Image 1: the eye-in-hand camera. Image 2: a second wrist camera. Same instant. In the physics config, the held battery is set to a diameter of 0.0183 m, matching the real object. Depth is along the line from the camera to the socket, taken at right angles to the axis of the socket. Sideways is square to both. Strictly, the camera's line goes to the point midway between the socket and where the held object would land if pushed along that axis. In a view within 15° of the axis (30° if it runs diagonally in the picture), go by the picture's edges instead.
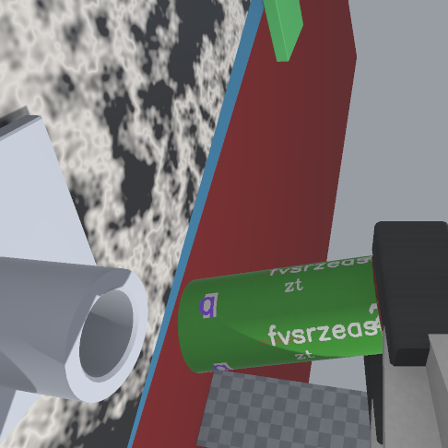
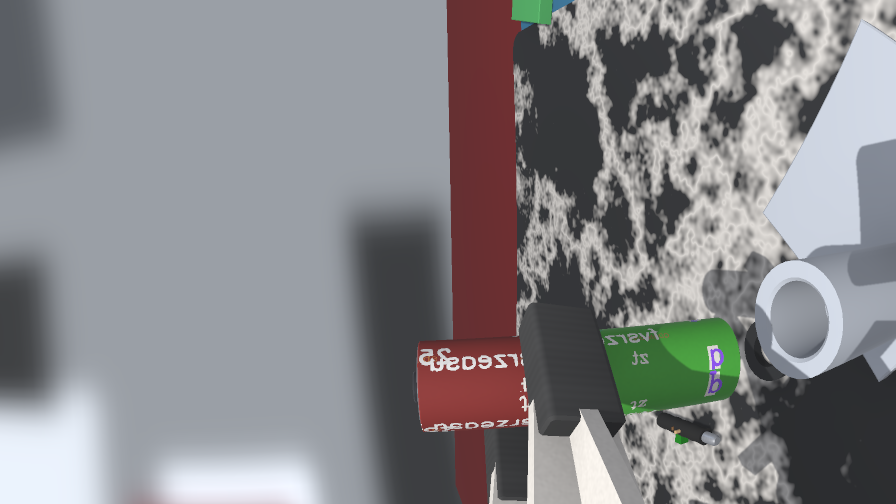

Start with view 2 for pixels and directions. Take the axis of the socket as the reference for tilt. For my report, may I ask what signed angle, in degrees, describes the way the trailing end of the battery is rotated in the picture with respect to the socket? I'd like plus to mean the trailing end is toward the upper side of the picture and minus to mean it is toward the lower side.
+6°

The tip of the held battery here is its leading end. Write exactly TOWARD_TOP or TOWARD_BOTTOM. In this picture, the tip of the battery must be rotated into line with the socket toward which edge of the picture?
TOWARD_TOP

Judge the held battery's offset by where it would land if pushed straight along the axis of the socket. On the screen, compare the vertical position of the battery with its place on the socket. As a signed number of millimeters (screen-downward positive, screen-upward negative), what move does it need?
-3.6 mm

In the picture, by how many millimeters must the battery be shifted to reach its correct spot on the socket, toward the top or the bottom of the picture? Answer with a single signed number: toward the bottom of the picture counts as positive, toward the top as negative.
-3.6 mm

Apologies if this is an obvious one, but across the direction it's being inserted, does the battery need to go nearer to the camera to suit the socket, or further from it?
nearer

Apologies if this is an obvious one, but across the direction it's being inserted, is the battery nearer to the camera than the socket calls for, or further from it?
further

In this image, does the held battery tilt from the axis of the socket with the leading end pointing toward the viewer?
Yes
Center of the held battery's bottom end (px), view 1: (196, 325)
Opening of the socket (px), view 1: (111, 332)
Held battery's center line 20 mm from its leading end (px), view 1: (290, 313)
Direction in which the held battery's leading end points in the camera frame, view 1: [-0.97, 0.17, 0.15]
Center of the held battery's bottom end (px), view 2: (719, 358)
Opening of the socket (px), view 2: (795, 320)
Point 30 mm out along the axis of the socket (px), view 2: (709, 344)
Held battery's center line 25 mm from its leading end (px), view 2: (616, 372)
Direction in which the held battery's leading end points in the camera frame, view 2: [1.00, -0.05, -0.01]
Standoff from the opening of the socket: 22.8 mm
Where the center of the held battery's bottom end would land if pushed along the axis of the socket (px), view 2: (782, 339)
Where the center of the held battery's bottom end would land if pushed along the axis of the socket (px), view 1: (100, 313)
